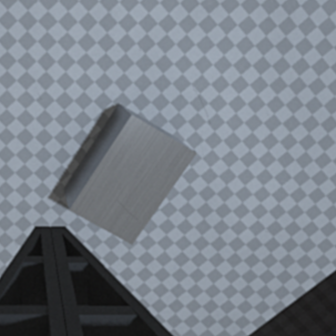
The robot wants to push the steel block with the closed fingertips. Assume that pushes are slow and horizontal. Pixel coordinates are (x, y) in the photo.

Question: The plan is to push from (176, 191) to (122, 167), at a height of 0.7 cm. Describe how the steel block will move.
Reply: It slides along with almost no turn.
